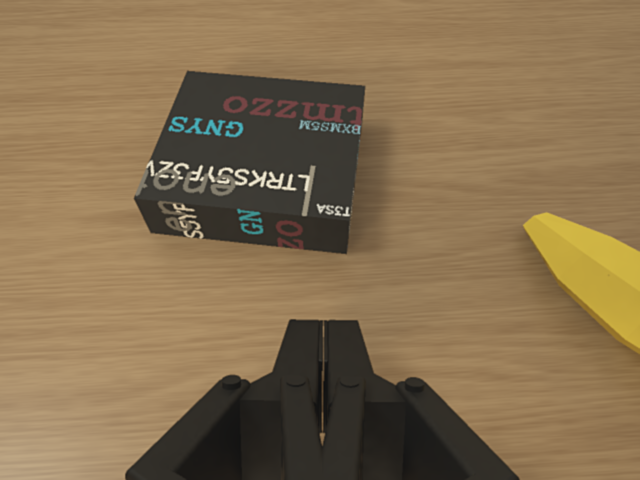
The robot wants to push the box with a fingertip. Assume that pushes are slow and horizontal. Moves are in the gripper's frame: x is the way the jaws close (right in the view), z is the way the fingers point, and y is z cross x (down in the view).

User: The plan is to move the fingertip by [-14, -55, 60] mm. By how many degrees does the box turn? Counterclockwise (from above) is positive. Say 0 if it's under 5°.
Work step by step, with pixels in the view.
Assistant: The push goes from [323, 351] to [291, 163].
In the view, it goes mostly up.
The center of mass is at [262, 156]. Projected to the push's height, it's at [260, 146].
The push's line passes right of the center of mass.
Pushing up, right of the center of mass, turns it counterclockwise.
Answer: 11
